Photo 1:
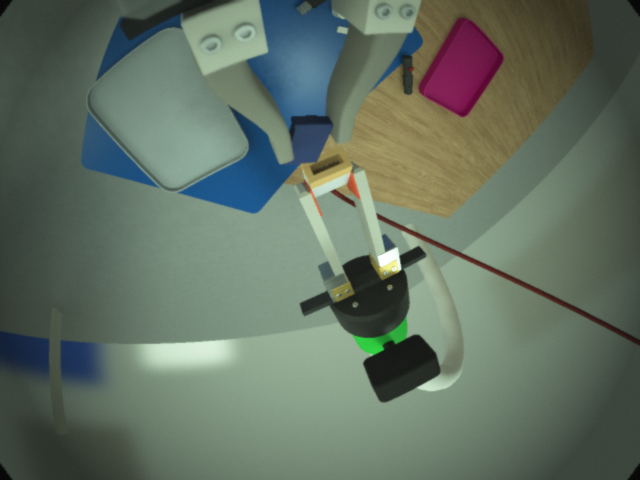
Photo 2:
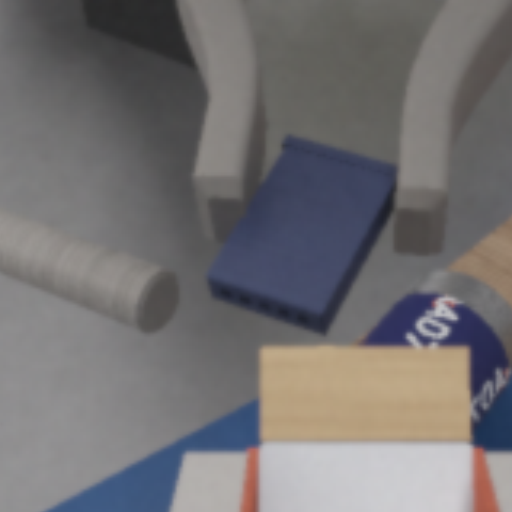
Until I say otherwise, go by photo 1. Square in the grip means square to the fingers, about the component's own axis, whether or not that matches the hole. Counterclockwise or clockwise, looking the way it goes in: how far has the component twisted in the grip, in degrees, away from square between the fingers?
clockwise, 3 degrees

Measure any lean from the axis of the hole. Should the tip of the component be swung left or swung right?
It should be swung right.

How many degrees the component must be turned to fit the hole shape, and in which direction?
8° counterclockwise

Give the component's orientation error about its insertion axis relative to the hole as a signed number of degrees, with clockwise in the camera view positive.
8°

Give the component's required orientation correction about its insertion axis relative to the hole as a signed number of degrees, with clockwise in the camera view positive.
-8°

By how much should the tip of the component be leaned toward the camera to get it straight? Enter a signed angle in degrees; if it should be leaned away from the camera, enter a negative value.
-18°

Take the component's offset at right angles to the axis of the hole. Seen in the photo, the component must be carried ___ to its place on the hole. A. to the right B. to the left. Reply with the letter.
A

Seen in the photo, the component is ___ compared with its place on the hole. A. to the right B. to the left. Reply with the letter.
B

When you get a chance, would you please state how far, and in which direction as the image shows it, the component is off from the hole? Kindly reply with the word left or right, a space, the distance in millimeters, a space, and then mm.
left 14.2 mm
